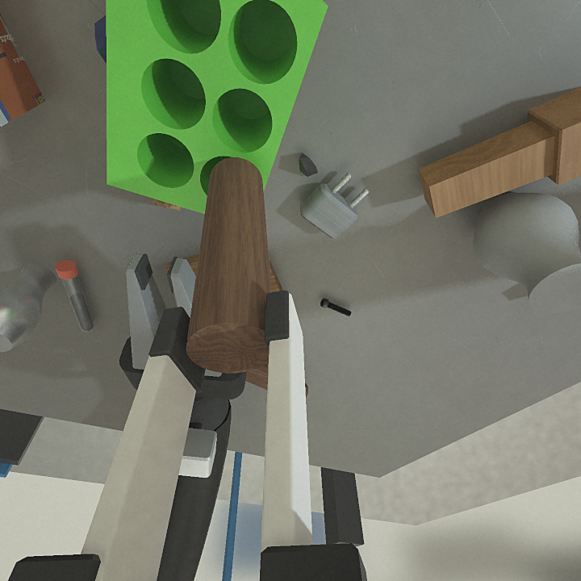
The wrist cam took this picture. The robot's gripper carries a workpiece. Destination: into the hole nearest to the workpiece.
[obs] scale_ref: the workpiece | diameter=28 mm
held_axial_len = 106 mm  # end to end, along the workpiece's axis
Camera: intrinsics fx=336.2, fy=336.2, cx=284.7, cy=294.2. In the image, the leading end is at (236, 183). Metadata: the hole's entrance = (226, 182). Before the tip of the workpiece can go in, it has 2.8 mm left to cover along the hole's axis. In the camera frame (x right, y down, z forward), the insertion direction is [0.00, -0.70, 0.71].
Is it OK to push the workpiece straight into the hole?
No. Swing the workpiece's tail end 5.3° left, pivoting on its leading end. Shift the workpiece 4.9 mm left and 2.7 mm to the far side. Then push it straight in.
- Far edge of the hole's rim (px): (221, 204)
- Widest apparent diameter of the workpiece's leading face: 54 px
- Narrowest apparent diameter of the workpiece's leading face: 48 px
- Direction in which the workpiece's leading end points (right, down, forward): [-0.08, -0.73, 0.68]
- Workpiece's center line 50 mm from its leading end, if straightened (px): (224, 237)
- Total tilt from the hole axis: 5.4°
